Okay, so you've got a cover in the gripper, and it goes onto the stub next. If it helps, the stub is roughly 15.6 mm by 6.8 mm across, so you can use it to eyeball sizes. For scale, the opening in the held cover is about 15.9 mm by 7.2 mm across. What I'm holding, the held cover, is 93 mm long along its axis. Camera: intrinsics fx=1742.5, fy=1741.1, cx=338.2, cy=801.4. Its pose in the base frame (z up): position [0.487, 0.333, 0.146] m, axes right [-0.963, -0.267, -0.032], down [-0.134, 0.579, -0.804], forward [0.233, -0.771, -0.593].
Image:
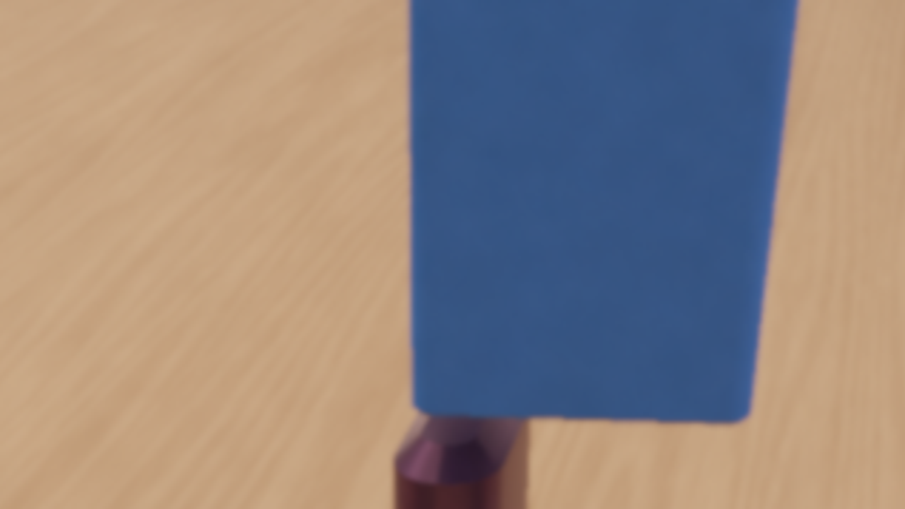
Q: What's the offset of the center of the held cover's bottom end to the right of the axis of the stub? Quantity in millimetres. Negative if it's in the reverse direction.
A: 7.2

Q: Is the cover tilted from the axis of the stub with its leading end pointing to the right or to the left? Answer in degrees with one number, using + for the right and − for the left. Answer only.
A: 0.0

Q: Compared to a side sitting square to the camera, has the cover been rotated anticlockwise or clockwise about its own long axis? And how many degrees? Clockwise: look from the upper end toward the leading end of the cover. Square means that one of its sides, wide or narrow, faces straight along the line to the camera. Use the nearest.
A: clockwise, 0.6 degrees

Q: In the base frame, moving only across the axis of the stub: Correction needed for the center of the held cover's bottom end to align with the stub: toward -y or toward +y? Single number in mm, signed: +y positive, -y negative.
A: 1.9

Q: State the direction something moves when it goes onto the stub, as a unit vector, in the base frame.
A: [0.00, 0.00, -1.00]

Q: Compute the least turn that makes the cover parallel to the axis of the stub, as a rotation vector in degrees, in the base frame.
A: [0, 0, 0]

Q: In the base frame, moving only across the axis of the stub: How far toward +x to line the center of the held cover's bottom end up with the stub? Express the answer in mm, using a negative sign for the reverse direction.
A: 6.9

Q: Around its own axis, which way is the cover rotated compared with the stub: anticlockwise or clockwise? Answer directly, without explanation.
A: anticlockwise

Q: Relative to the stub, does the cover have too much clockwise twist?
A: No.

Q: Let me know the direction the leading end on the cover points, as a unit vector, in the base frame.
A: [0.00, 0.00, -1.00]

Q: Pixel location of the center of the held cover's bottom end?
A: (585,328)

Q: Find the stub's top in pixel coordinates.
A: (464,403)

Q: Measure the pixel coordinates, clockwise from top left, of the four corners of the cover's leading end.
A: (453,249), (733,253), (752,428), (408,417)

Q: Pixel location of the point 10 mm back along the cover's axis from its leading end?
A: (595,157)

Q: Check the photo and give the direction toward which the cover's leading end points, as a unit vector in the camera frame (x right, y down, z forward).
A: [0.03, 0.80, 0.59]

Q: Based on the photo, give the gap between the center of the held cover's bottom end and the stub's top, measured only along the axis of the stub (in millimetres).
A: 4.5 mm

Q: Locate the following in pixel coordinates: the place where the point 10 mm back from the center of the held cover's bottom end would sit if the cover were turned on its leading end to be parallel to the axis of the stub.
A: (595,157)

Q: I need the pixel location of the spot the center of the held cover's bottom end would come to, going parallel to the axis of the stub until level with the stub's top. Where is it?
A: (581,399)
